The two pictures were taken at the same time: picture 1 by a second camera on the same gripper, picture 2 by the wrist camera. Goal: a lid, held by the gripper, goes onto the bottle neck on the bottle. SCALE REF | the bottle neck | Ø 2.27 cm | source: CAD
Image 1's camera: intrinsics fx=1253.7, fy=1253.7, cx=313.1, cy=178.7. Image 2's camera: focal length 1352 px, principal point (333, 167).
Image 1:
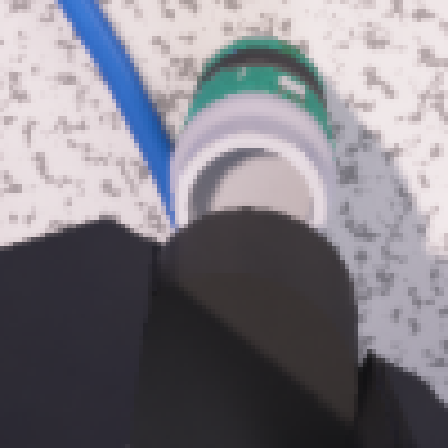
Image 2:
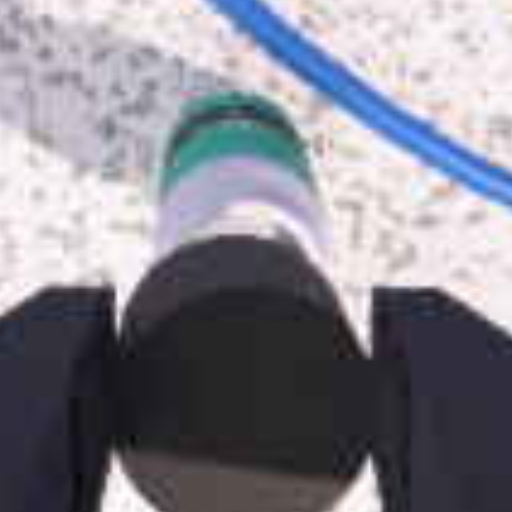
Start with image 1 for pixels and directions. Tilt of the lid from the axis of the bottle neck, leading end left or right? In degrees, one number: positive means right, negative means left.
3
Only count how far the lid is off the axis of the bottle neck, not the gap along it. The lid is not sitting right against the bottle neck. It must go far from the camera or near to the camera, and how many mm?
Near to the camera, by 3 mm.
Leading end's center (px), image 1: (249, 309)
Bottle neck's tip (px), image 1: (250, 208)
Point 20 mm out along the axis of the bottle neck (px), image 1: (246, 252)
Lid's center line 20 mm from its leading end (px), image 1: (233, 380)
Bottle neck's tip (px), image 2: (245, 279)
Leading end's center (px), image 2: (233, 345)
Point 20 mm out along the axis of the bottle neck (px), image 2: (249, 329)
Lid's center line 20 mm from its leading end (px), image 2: (245, 407)
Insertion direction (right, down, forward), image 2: [-0.09, -0.23, 0.97]
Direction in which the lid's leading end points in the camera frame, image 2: [-0.13, -0.19, 0.97]
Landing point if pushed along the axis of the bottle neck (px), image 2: (229, 263)
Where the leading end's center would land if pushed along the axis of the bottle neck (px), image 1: (255, 229)
